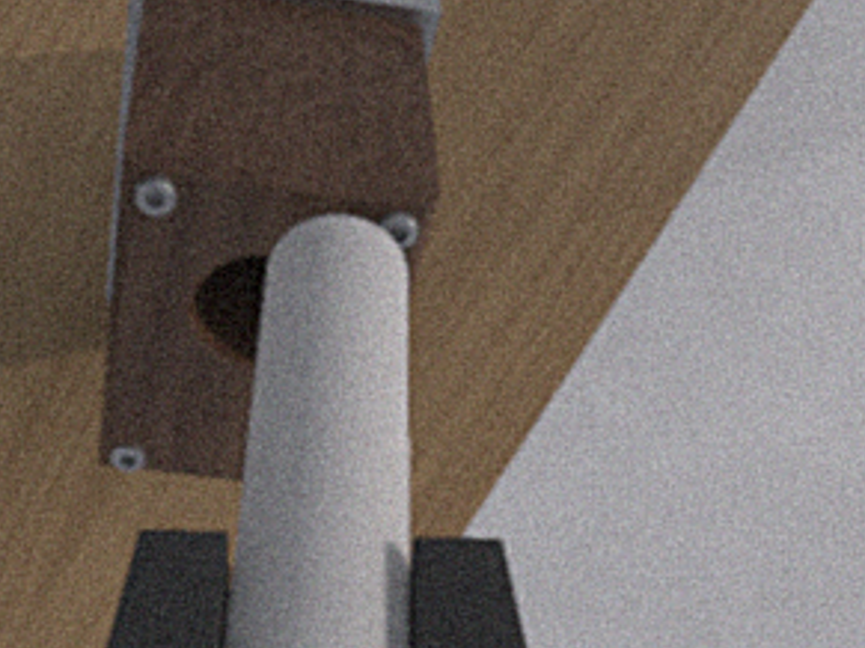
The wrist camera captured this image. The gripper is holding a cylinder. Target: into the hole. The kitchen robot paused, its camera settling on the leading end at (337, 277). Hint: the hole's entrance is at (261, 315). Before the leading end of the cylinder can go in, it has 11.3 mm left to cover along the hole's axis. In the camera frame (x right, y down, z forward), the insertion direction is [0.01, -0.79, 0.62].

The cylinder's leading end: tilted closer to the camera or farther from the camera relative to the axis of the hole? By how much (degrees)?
3 degrees farther
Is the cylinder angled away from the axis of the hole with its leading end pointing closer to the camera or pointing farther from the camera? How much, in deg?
3 degrees farther
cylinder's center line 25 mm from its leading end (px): (330, 387)
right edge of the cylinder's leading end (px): (406, 279)
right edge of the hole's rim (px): (331, 315)
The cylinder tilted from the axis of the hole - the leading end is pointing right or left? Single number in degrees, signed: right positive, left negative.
3
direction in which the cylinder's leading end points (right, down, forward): [0.06, -0.75, 0.66]
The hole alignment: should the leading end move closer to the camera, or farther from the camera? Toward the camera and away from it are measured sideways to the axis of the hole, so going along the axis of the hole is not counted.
farther
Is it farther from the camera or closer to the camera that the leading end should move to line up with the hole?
farther
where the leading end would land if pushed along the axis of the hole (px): (335, 229)
